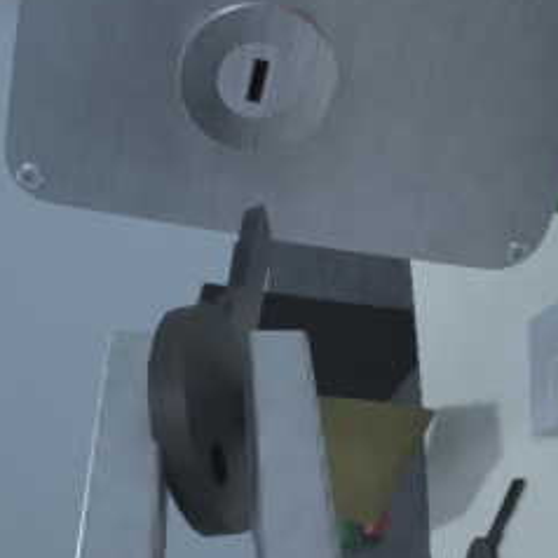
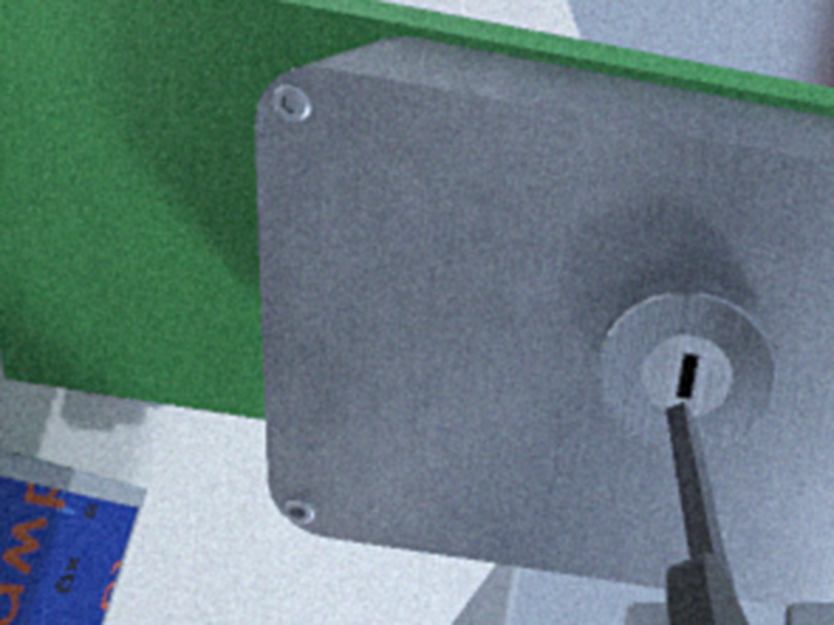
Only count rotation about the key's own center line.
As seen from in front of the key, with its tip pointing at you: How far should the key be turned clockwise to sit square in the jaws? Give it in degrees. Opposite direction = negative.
-19.3
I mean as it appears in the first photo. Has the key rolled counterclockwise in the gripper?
yes
